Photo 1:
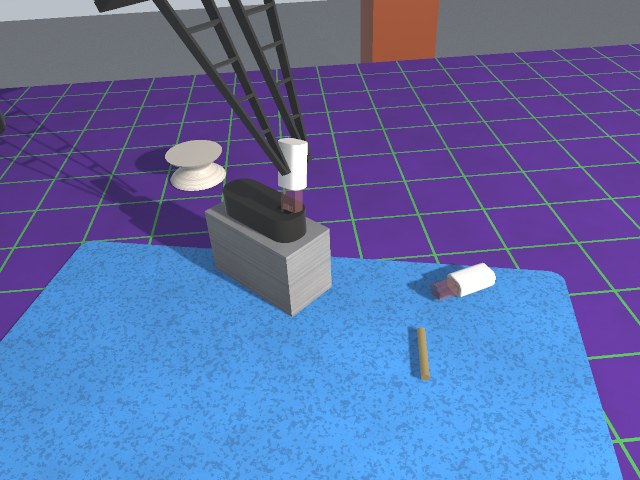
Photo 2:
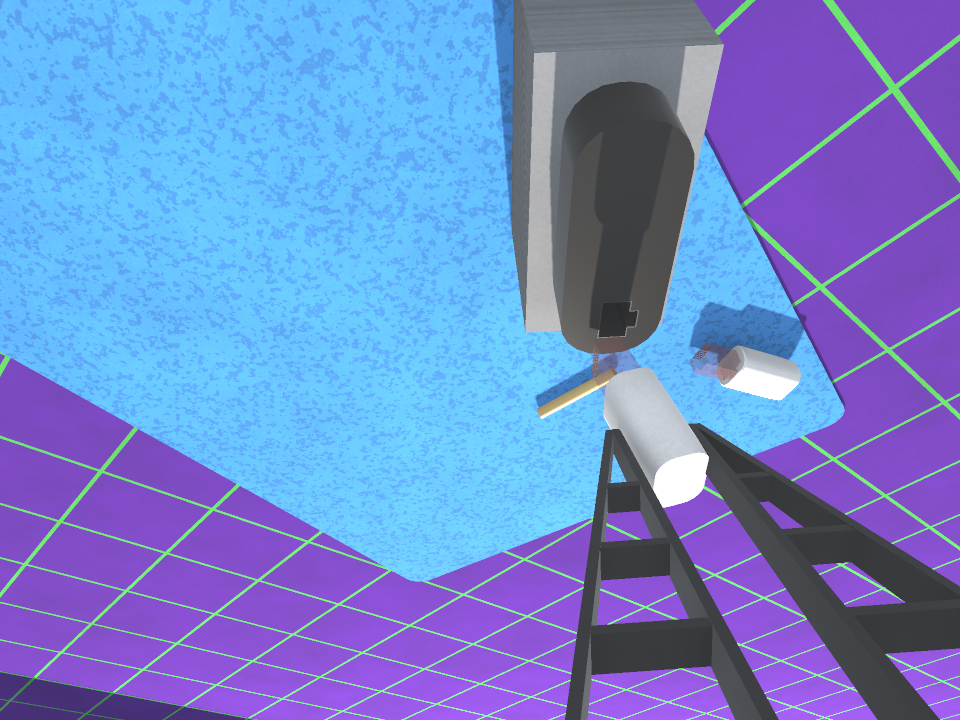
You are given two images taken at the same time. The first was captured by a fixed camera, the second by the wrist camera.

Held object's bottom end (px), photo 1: (291, 209)
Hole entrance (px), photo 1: (285, 209)
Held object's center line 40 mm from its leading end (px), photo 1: (292, 145)
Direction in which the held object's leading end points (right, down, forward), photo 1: [-0.03, 0.91, 0.41]
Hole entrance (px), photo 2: (614, 319)
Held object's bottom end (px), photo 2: (604, 354)
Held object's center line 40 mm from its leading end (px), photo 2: (674, 471)
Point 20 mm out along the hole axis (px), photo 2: (629, 378)
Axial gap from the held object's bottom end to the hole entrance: 4.4 mm
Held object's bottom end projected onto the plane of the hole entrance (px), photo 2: (601, 343)
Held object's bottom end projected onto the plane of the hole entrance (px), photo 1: (292, 215)

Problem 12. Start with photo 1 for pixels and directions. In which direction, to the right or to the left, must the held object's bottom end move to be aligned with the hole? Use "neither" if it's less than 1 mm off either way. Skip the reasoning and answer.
Left

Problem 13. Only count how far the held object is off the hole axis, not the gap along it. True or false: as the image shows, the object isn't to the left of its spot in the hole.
True

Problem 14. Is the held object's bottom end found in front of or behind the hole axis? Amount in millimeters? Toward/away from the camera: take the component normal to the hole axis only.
In front, 7.7 mm

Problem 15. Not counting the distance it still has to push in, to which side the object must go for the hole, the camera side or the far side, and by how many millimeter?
To the far side, 7.7 mm.

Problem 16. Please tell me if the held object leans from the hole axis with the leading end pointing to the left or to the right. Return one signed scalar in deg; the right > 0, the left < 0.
-5

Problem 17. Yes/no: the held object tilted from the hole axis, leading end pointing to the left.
Yes

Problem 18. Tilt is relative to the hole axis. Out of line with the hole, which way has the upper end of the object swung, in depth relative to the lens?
Away from the lens

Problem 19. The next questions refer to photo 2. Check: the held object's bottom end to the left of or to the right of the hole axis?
Left

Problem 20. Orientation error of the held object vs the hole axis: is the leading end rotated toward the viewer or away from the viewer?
Away
